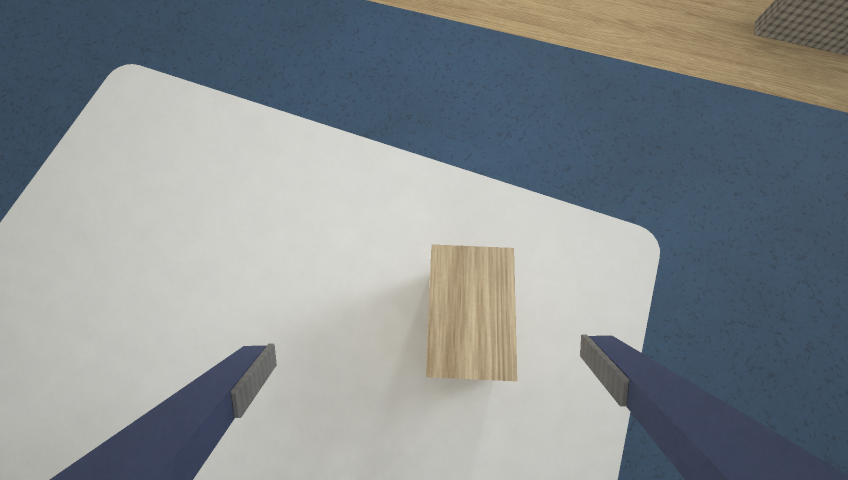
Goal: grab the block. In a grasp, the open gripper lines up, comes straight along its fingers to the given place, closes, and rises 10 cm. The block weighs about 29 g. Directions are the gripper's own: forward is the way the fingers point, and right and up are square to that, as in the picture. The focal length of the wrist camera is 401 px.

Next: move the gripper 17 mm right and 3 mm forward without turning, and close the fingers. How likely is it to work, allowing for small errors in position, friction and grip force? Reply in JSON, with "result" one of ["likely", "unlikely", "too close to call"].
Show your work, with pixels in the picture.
Open fingertips: [332, 349] and [629, 340]
Their height above the table: 40 mm
Way in: clear.
The fingers overlap it by 4 mm from their tips.
Width at the pads: 27 mm
Once gripped, the pads press on it head-on.
Weight: about 29 g
Center of mass: [465, 317]
The pads can hold that.
Answer: {"result": "likely"}

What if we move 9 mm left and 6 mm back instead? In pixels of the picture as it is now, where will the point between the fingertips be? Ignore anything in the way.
[397, 360]

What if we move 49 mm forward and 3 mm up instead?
[425, 288]

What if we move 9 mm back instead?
[429, 365]

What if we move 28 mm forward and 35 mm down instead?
[428, 398]

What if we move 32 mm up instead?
[425, 249]

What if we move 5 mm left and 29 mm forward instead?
[412, 313]

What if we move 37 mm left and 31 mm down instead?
[316, 442]

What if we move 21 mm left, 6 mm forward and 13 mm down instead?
[365, 380]
